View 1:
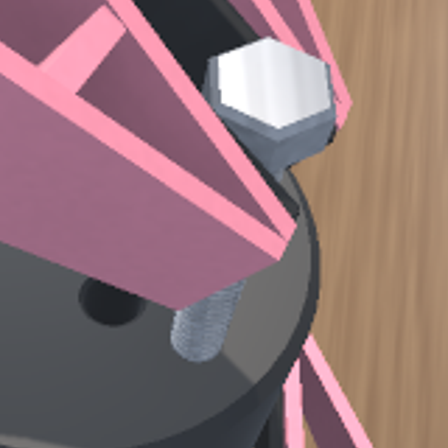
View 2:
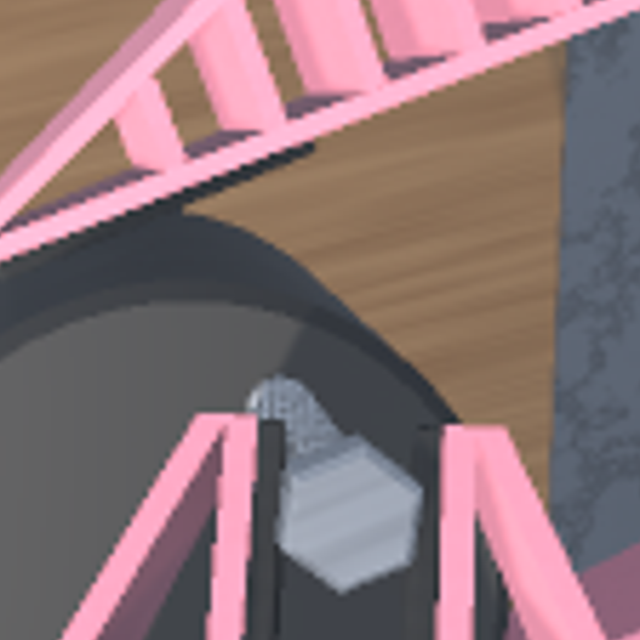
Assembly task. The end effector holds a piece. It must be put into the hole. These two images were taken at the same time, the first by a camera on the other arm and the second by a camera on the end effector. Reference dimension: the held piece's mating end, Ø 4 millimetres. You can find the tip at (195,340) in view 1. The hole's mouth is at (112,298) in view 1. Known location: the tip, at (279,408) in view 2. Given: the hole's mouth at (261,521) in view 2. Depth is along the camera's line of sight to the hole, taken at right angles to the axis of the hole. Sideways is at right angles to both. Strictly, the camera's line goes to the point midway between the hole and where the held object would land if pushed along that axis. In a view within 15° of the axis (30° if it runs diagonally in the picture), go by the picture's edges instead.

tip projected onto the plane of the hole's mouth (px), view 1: (195,342)
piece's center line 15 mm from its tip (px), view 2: (317,467)
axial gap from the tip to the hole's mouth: 0.3 mm
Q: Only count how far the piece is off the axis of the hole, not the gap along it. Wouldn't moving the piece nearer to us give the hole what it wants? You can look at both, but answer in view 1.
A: No
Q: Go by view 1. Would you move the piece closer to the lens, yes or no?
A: No
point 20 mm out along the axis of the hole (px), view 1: (139,112)
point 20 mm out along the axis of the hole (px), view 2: (311,623)
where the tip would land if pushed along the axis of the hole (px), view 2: (278,407)
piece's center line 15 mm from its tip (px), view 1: (233,215)
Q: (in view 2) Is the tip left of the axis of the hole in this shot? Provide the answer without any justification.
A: no
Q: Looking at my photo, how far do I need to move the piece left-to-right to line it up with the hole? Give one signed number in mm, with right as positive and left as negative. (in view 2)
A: -4.2 mm
